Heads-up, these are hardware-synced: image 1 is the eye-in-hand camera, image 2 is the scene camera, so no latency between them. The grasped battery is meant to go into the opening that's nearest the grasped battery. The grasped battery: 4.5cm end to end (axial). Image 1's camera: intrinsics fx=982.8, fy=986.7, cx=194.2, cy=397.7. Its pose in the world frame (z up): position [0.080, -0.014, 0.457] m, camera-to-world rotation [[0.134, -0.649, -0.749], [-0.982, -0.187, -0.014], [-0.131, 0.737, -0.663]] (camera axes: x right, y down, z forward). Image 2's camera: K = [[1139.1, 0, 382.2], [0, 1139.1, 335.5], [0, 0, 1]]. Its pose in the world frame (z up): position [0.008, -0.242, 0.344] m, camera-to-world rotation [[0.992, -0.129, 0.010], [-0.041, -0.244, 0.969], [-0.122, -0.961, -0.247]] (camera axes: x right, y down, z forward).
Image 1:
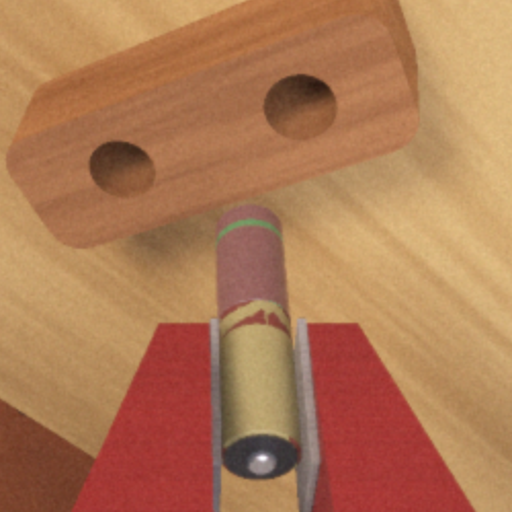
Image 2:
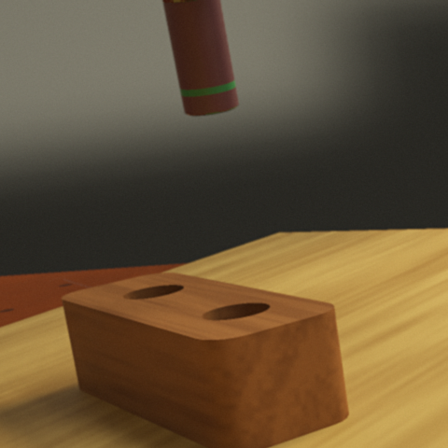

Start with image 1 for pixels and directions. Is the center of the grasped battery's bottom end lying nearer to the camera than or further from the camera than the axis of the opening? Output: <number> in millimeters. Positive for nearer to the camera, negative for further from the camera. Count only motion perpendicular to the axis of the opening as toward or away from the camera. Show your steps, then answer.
Image 1: leading end at (248,229), opening at (300,108)
Image 2: leading end at (212,110), opening at (236,311)
Let g be the gap along the axis, d the offset away from image 1's camera, and s the offset to the right in image 1
s ≈ -5.9 mm
In image 1 it looks 18.7 mm out along the axis: 0.52 g + 0.85 d + 0.03 s = 18.7
In image 2 it looks 38.6 mm out along the axis: 0.98 g + 0.01 d - 0.21 s = 38.6
Solving: g = 38.1 mm, d = -1.1 mm
=> +1.1
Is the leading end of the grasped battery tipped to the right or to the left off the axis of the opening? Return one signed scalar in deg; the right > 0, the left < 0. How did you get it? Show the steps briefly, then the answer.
Leading end at (248,229)
30 mm back along its center line: (256,375)
If it were straight, that would be at (227,369)
The difference has a component of 29.2 px to the right
At about 7.39 px/mm, that's 29.2 / 7.39 = 4.0 mm
Its back end leans asin(4.0 / 30) = 8° that way, so its leading end points to the left
=> -8
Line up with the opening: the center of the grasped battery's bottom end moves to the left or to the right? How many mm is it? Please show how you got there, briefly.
Leading end at (248,229), opening at (300,108)
Gap along the axis ≈ 38.2 mm
Pushed straight in, it lands at (268,97)
Its miss has a component of 32.7 px to the left
Scale that way ≈ 5.52 px/mm
Offset = 32.7 / 5.52 = 5.9 mm
=> 5.9 mm right
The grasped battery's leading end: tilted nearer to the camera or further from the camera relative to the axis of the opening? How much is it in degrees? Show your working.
Leading end at (248,229)
30 mm back along its center line: (256,375)
If it were straight, that would be at (227,369)
The difference has a component of 3.9 px further from the camera
At about 5.1 px/mm, that's 3.9 / 5.1 = 0.8 mm
Its back end leans asin(0.8 / 30) = 2° that way, so its leading end points nearer to the camera
=> 2° nearer
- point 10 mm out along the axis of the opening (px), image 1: (296,139)
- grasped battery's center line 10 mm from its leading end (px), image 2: (202,57)
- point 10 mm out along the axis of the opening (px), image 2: (228,261)
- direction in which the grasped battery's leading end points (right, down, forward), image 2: [0.13, 0.92, 0.37]
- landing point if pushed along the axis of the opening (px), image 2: (242,304)
